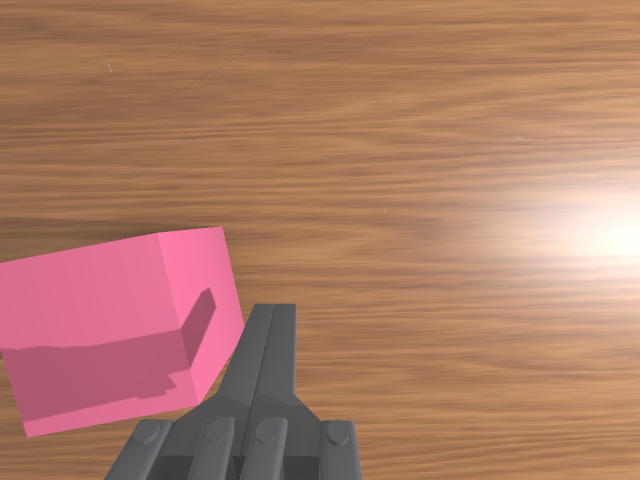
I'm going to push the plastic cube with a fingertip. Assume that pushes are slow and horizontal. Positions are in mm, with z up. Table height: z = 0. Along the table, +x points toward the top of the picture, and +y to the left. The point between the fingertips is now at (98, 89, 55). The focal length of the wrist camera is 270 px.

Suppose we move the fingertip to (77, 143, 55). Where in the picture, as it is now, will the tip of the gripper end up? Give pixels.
(134, 367)

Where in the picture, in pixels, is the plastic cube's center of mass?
(146, 308)

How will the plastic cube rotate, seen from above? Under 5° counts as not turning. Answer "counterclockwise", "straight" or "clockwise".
clockwise

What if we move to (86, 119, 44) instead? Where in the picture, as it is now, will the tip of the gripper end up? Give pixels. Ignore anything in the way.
(208, 332)

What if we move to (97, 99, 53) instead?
(249, 315)

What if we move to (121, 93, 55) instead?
(263, 253)

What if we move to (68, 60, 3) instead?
(340, 332)

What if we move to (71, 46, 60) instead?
(392, 391)

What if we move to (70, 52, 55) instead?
(372, 383)

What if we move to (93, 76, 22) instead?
(312, 299)
